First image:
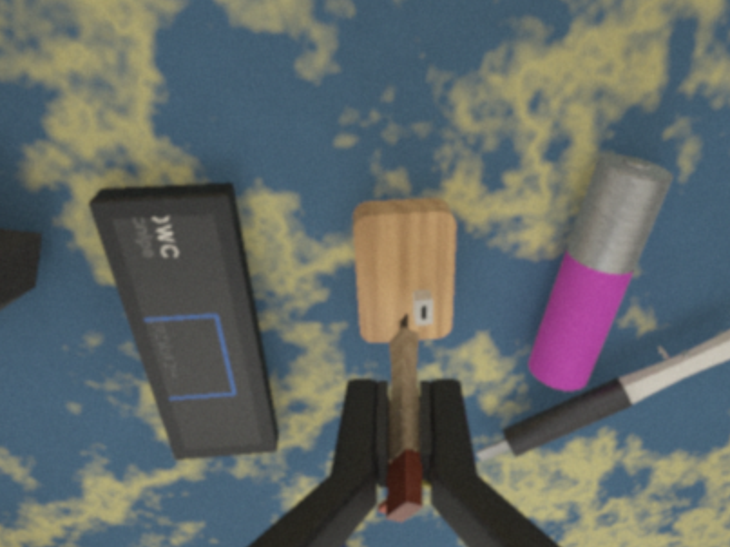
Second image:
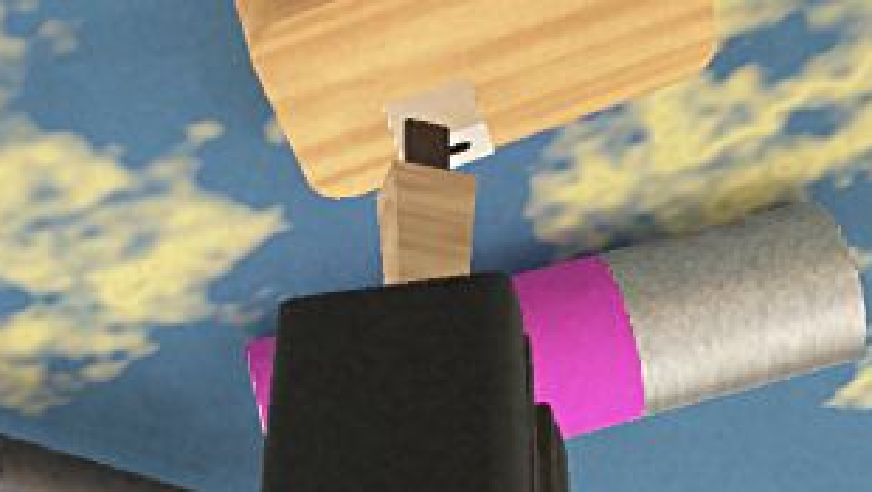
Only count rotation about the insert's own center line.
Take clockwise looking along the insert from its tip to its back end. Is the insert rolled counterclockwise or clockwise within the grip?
Counterclockwise
